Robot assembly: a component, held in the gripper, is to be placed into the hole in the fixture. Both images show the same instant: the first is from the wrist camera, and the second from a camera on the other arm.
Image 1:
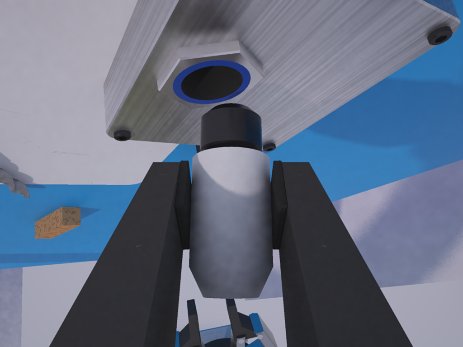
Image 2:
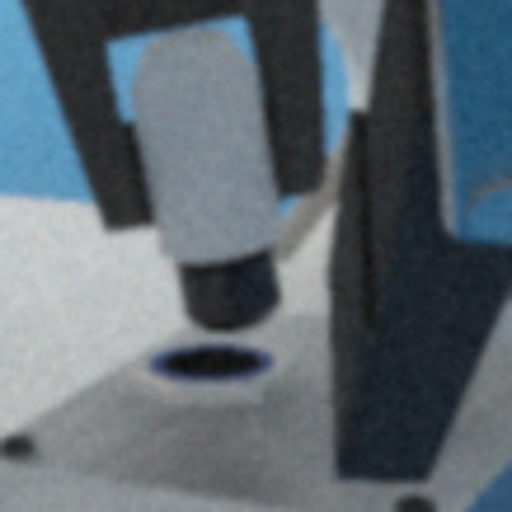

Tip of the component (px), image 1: (231, 113)
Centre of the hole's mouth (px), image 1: (212, 84)
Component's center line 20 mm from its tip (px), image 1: (231, 182)
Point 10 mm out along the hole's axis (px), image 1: (217, 116)
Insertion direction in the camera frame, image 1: [-0.16, -0.94, 0.29]
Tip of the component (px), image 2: (236, 321)
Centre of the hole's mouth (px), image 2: (211, 362)
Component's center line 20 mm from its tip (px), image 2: (215, 207)
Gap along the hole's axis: 8.1 mm
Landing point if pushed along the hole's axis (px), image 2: (237, 366)
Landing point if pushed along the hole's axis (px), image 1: (226, 87)
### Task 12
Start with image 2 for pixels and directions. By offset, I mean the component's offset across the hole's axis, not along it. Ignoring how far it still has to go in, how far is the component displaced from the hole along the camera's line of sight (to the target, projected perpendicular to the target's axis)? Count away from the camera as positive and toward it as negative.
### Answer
-2.6 mm
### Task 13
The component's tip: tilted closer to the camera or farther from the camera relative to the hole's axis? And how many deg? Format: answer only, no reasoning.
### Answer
1° farther
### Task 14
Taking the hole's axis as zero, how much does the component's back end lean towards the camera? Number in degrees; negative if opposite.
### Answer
1
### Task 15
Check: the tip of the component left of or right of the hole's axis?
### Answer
Right
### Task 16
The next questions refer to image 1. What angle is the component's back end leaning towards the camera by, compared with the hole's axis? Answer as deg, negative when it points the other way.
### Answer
0
